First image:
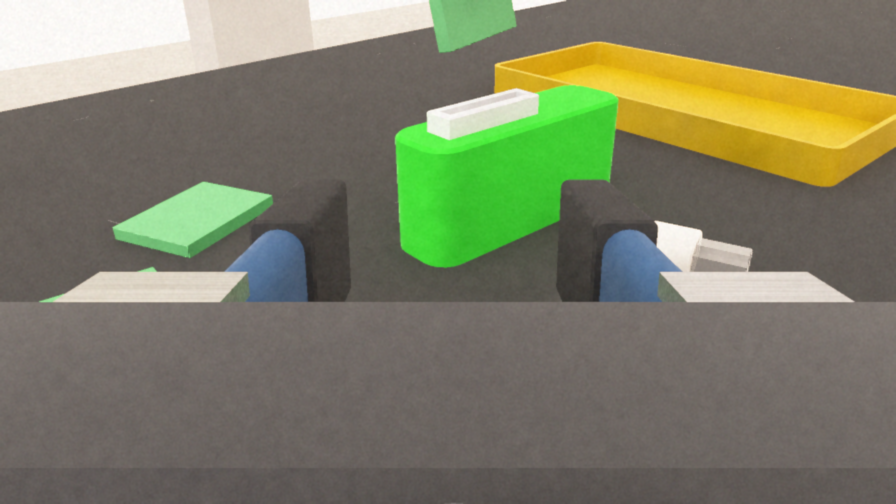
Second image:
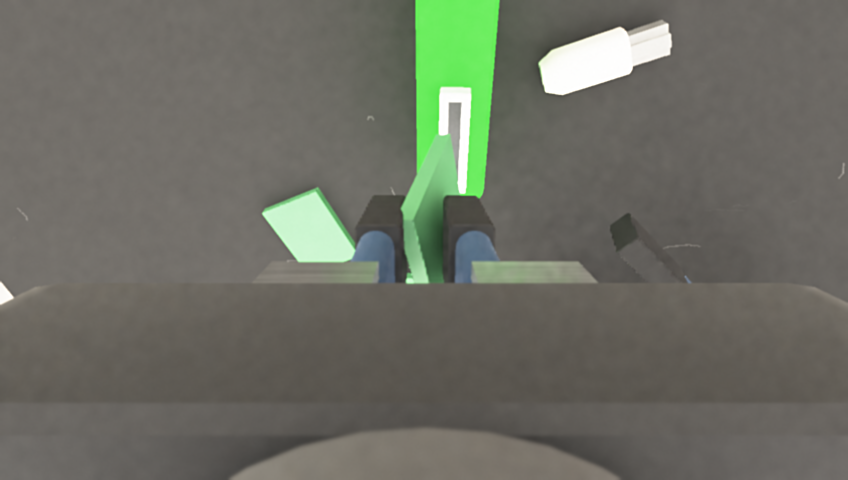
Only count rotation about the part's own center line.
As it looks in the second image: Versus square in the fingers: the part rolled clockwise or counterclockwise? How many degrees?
Counterclockwise, 11 deg
